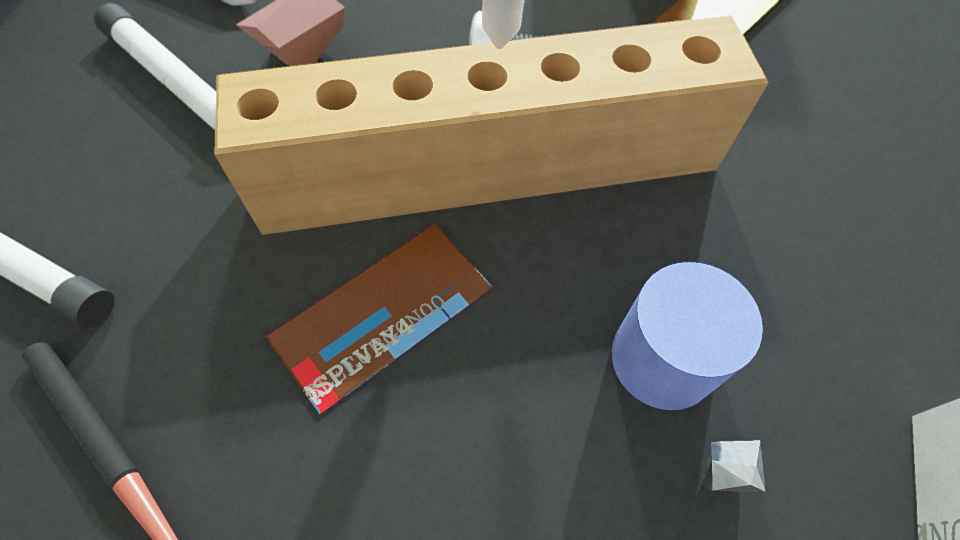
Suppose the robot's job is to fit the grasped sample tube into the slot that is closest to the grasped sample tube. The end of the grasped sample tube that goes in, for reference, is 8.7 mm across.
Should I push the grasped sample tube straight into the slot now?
No. Tilt the grasped sample tube's upper end 11° away from the viewer, pivoting on its lower end. Shift the grasped sample tube 2.5 mm to the left and 1.1 mm toward the viewer. Then guide it straight in.
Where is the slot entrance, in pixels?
(487, 75)
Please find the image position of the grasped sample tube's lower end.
(499, 45)
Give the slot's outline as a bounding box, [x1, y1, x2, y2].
[467, 61, 507, 91]
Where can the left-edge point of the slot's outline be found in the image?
(467, 75)
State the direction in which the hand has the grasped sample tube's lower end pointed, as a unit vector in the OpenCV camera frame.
[-0.02, 0.28, 0.96]
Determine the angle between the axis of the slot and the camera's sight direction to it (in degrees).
45
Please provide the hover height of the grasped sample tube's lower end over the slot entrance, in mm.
8.7
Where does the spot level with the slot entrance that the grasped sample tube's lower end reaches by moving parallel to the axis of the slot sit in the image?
(497, 73)
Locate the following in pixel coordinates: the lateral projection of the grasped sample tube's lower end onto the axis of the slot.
(488, 48)
